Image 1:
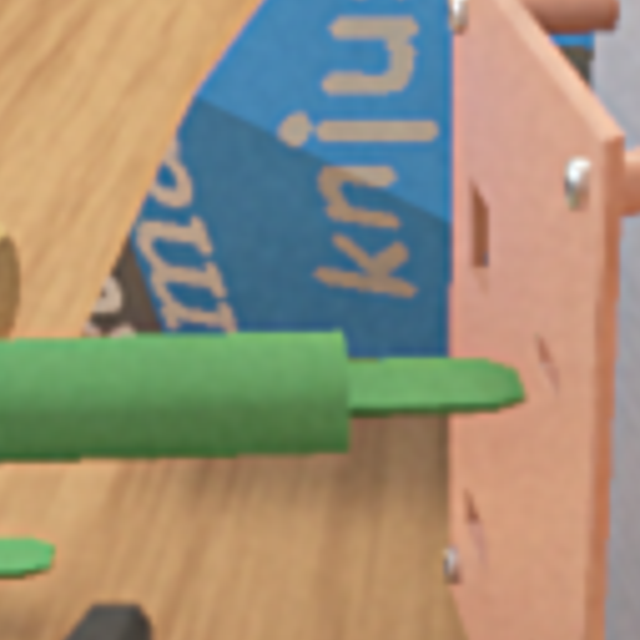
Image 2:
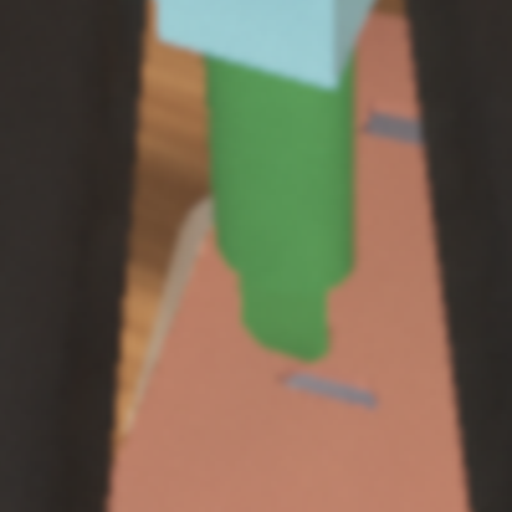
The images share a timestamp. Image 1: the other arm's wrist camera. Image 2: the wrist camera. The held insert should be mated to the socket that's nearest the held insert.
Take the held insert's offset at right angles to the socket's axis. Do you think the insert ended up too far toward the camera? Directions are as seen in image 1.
Yes
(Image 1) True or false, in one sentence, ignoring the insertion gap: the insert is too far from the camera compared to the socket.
False, it is not too far from the camera.
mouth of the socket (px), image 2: (330, 382)
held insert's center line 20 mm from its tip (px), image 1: (278, 393)
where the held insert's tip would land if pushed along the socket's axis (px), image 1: (557, 384)
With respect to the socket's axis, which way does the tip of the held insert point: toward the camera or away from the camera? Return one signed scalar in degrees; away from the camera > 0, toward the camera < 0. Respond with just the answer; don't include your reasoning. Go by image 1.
-1
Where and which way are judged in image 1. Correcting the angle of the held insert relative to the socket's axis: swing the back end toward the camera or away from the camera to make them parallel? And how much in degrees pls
1° toward
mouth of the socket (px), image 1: (547, 367)
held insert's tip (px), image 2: (288, 351)
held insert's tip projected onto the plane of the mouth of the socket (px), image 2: (289, 372)
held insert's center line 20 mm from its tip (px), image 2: (283, 206)
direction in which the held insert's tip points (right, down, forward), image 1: [0.99, -0.03, 0.16]
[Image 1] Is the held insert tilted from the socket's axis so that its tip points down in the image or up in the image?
down
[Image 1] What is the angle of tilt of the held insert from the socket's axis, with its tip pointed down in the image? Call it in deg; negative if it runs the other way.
2
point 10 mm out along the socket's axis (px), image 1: (430, 374)
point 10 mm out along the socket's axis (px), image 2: (326, 310)
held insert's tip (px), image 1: (521, 387)
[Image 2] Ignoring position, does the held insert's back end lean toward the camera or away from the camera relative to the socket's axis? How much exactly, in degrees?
2° toward
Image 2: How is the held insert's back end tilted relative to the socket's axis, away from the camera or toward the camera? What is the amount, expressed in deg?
2° toward
